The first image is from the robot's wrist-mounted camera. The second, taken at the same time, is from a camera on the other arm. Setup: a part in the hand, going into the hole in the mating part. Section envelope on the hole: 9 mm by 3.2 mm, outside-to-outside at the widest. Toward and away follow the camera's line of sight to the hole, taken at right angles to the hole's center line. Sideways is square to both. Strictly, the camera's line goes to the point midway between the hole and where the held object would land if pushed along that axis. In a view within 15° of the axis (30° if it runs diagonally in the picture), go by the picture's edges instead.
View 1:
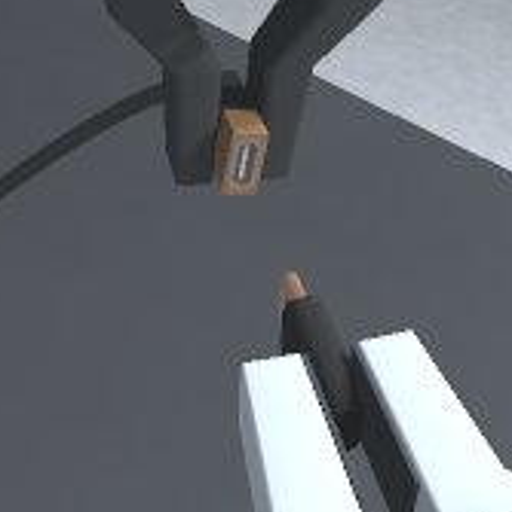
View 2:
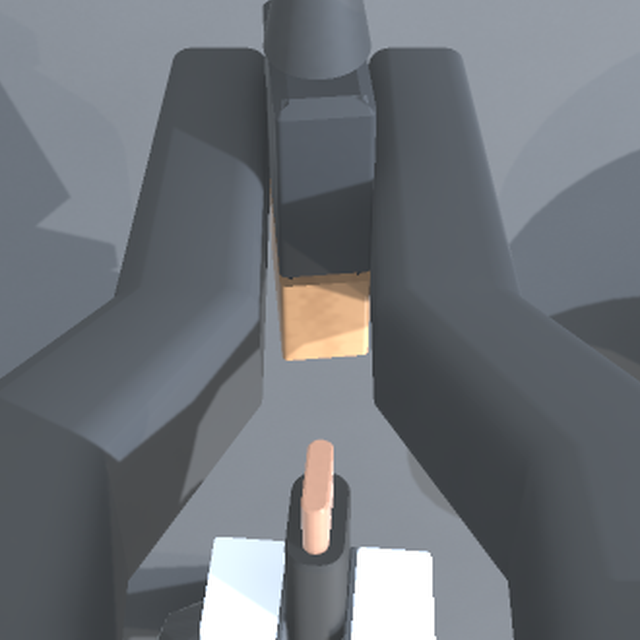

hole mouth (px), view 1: (244, 164)
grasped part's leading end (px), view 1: (287, 293)
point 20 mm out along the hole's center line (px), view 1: (275, 236)
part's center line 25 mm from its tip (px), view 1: (338, 415)
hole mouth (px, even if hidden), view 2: (317, 294)
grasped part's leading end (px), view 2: (317, 474)
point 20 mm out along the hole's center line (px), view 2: (318, 449)
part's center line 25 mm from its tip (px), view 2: (318, 614)
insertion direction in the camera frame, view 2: [0.00, -0.72, -0.69]
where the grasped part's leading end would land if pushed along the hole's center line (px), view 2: (317, 260)
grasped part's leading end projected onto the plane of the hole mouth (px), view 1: (242, 182)
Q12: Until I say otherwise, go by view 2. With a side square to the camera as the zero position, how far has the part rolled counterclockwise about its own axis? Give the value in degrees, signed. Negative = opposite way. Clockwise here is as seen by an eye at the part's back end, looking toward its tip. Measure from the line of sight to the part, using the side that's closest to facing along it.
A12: 5
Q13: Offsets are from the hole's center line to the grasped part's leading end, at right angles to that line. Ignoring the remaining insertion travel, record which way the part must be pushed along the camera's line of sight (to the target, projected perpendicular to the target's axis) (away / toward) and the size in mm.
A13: Toward, 3.6 mm
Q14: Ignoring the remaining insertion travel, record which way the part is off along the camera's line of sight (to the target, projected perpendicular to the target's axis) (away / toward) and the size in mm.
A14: Away, 3.6 mm
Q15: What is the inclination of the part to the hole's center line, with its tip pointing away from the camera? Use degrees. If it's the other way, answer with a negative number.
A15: 1
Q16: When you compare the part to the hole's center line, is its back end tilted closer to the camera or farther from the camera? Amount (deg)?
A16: closer, 1 degree
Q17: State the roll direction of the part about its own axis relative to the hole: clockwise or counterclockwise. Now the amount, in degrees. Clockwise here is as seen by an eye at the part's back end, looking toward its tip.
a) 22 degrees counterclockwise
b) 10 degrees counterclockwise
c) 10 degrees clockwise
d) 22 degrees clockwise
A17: b
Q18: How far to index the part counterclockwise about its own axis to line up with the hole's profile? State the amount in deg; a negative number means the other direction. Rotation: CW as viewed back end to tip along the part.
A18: -10
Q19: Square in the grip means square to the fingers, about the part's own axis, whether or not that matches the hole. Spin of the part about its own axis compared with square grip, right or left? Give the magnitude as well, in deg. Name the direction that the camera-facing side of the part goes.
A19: 0 degrees
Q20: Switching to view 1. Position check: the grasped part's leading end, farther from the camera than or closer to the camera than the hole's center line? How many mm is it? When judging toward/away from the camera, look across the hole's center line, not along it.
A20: farther, 3.2 mm
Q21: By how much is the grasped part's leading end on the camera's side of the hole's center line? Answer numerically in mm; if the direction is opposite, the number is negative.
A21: -3.2
